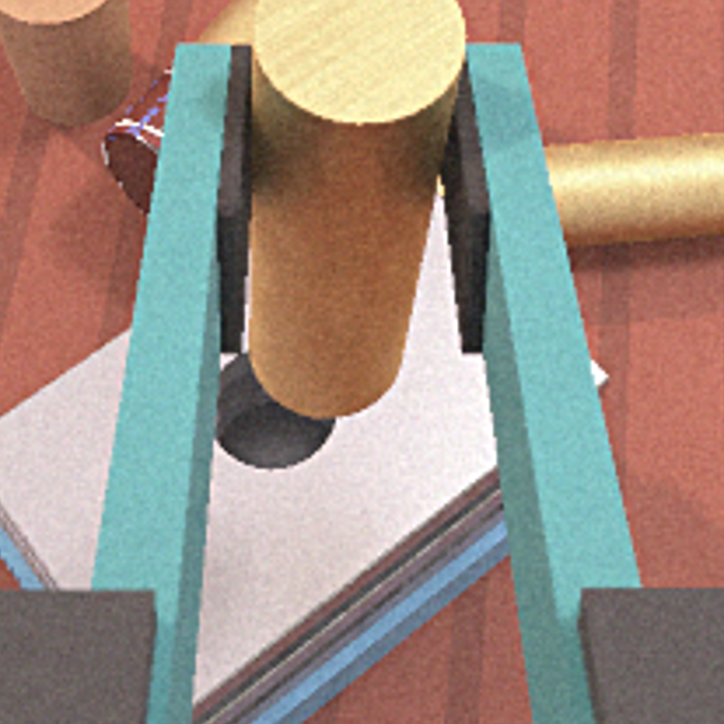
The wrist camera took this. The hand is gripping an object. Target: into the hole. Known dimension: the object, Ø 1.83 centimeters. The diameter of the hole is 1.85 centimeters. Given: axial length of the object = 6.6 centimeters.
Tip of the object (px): (326, 345)
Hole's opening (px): (272, 406)
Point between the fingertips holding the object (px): (347, 109)
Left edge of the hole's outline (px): (206, 408)
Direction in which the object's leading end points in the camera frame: [-0.05, 0.53, 0.85]
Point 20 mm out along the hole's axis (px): (268, 350)
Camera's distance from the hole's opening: 24.7 cm
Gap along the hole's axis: 42 mm
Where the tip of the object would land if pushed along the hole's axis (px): (325, 467)

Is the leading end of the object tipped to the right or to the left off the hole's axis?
Left

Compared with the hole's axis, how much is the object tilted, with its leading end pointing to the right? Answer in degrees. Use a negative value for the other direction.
-2.3

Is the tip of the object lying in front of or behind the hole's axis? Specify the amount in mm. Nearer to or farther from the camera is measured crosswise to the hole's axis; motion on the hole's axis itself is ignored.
In front, 9 mm

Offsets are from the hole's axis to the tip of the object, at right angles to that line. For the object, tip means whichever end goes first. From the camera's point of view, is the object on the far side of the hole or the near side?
The near side
